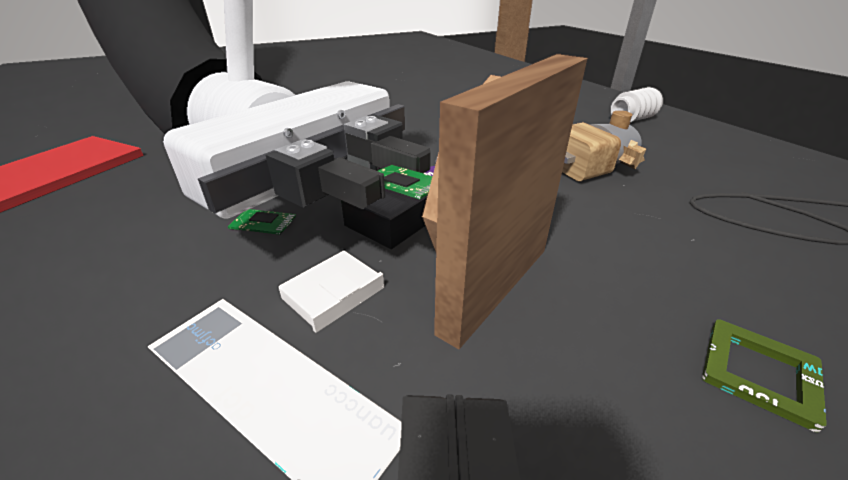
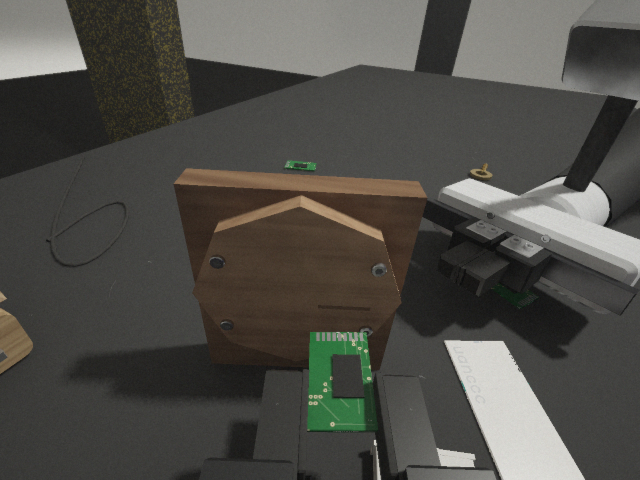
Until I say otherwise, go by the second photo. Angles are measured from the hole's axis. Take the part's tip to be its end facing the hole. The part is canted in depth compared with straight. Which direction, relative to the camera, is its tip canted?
Toward the camera

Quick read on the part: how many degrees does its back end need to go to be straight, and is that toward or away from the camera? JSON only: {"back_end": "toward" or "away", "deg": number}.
{"back_end": "toward", "deg": 4}

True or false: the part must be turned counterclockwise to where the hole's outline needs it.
False

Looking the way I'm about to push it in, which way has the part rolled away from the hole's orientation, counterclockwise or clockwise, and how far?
Counterclockwise, 4°.

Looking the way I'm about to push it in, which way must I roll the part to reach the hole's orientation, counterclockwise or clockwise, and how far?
Clockwise, 4°.

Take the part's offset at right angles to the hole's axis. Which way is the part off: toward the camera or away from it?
Toward the camera, 0.7 mm.

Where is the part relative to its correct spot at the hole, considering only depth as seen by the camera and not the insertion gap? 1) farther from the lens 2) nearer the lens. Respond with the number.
2

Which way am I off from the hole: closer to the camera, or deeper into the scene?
Closer to the camera.

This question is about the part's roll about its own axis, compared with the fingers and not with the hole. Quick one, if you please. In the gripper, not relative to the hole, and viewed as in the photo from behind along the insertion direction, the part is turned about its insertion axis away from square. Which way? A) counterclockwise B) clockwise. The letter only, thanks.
A

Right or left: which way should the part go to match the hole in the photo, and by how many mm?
Right, 3.0 mm

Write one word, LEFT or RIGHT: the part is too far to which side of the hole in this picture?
LEFT
